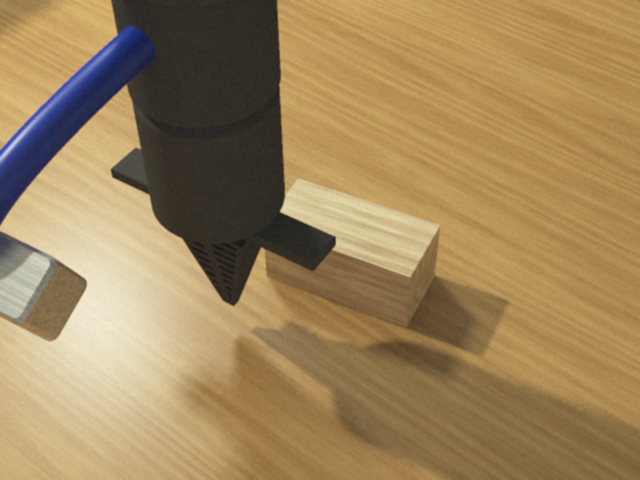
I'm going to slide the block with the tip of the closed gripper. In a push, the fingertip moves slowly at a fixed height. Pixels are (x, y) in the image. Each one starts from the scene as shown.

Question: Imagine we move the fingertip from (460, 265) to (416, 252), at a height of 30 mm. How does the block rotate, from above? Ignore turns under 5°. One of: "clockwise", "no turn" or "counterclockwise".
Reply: no turn

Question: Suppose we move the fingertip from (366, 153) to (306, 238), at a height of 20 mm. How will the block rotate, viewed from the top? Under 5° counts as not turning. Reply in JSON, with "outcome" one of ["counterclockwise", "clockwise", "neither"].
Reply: {"outcome": "counterclockwise"}

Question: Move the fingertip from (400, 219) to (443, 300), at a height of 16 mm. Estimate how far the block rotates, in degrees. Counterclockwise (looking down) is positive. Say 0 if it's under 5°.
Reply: -29

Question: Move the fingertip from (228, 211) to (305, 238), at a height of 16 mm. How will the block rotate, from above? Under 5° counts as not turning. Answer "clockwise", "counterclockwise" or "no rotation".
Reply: no rotation

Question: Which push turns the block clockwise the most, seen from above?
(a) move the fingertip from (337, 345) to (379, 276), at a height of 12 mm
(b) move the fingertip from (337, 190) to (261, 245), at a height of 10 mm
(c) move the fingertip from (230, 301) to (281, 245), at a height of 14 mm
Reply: (c)
